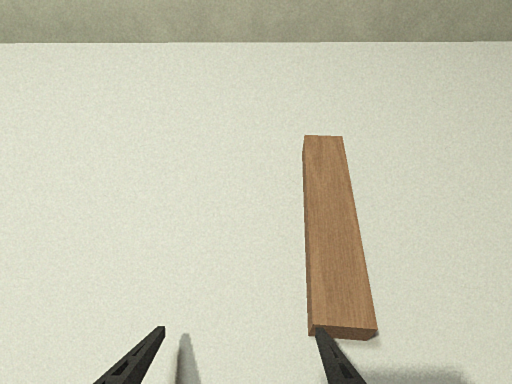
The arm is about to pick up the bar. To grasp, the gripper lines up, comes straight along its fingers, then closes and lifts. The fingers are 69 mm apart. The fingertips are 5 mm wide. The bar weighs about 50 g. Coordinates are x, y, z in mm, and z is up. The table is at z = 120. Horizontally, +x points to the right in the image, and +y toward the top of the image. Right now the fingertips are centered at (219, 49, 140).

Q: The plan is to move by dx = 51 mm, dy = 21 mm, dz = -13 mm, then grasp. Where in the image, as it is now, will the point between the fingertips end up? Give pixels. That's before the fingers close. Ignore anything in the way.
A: (336, 296)

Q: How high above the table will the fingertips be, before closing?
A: 7 mm

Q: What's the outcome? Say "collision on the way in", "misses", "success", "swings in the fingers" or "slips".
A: success
